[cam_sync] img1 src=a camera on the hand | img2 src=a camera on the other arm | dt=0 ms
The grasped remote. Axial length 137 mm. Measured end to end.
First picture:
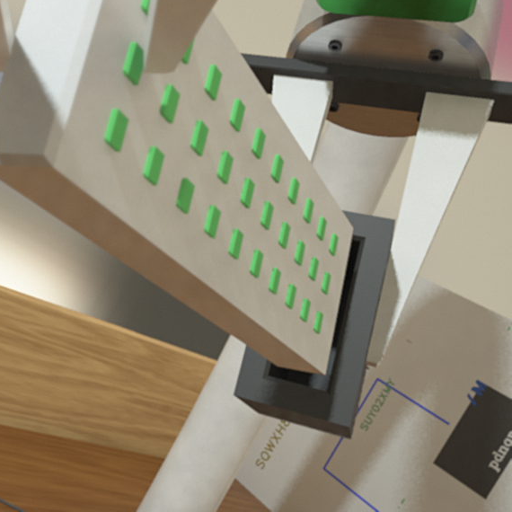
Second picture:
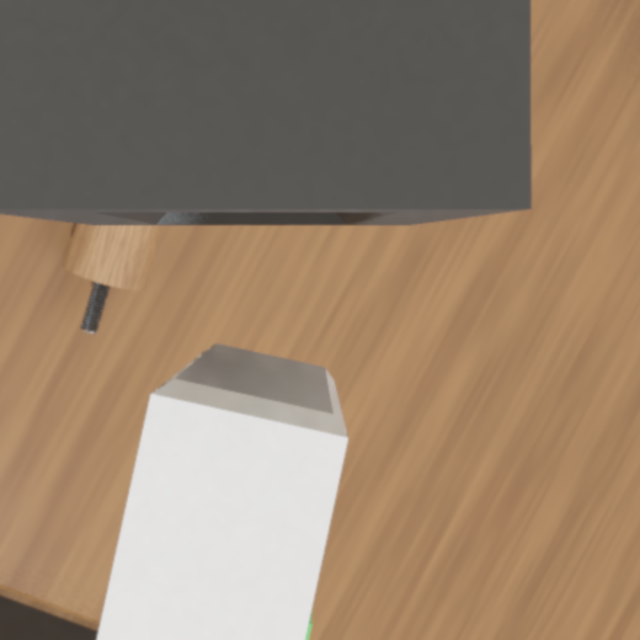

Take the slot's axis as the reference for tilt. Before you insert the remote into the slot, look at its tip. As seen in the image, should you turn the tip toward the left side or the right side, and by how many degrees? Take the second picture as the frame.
The left side, 12 degrees
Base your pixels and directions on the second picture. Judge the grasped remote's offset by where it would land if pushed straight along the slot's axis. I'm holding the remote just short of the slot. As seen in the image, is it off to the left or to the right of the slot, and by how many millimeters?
To the right, 1.2 mm
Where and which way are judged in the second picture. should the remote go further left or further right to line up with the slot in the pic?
further left
